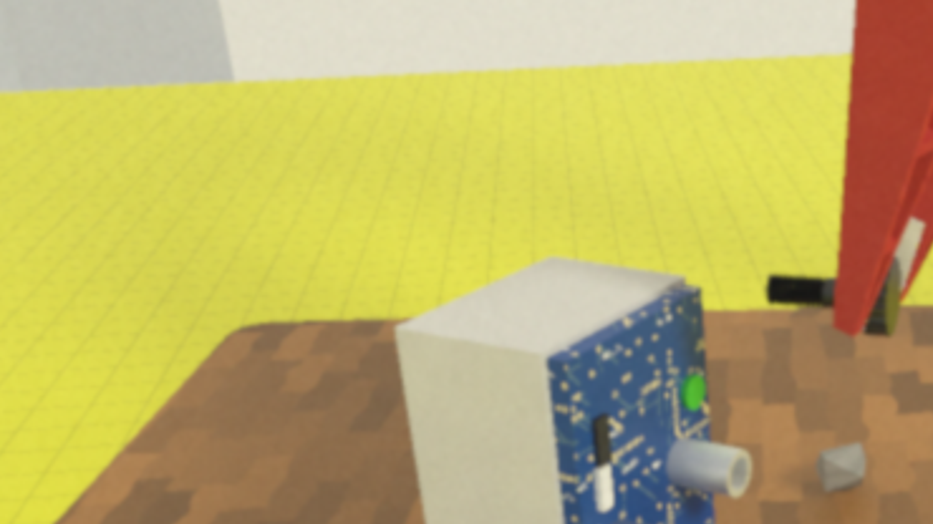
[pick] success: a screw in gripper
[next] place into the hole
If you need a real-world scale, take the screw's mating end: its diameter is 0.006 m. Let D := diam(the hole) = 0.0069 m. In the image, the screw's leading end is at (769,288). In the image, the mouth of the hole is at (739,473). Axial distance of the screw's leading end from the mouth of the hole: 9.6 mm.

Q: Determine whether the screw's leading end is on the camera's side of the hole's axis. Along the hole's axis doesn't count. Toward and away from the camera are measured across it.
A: yes
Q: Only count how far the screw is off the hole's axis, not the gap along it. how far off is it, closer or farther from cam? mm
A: closer, 19 mm
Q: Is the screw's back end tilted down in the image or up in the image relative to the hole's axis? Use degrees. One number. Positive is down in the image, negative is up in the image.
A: -5.2
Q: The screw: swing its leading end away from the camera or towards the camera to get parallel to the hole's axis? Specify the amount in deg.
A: 12.4 degrees away
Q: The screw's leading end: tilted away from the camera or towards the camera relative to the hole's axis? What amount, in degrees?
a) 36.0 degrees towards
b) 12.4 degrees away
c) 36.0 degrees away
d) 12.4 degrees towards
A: d
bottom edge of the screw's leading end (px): (768,304)
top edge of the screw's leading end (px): (770,272)
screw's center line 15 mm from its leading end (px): (848,294)
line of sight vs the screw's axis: 74.9 degrees
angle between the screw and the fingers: 73.1 degrees
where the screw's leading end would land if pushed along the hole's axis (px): (724,281)
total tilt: 13.4 degrees
